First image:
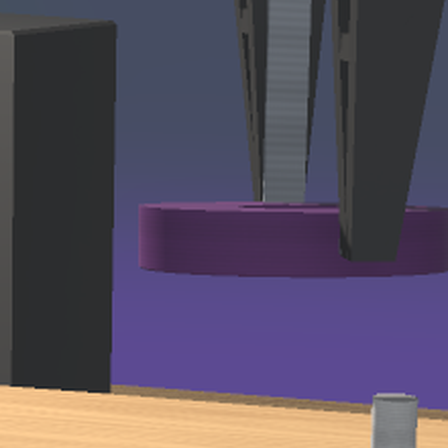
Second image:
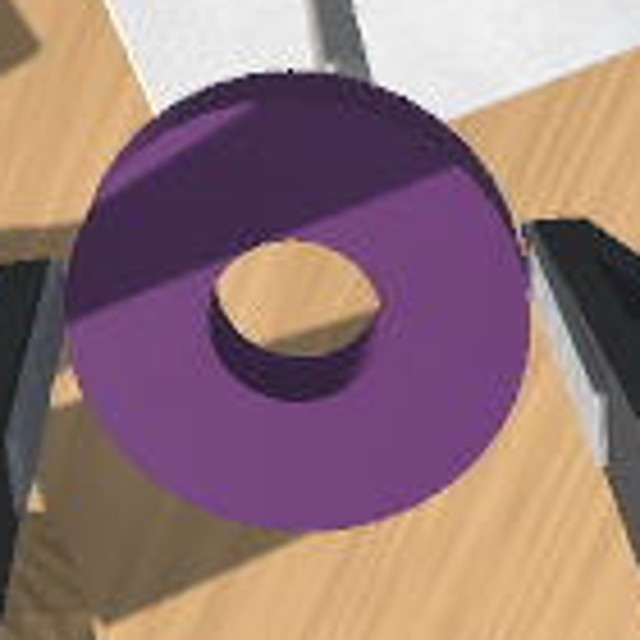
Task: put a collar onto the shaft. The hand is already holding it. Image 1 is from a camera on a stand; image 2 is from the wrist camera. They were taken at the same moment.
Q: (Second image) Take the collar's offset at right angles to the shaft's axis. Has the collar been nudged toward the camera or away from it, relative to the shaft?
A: Away from it

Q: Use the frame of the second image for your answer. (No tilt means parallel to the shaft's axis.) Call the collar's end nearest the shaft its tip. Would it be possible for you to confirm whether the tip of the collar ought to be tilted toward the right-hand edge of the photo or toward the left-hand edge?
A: It ought to be tilted toward the left-hand edge.

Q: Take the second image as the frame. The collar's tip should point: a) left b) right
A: a

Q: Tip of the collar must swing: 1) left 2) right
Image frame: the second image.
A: 1

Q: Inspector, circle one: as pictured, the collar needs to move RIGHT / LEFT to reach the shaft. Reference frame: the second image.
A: Right
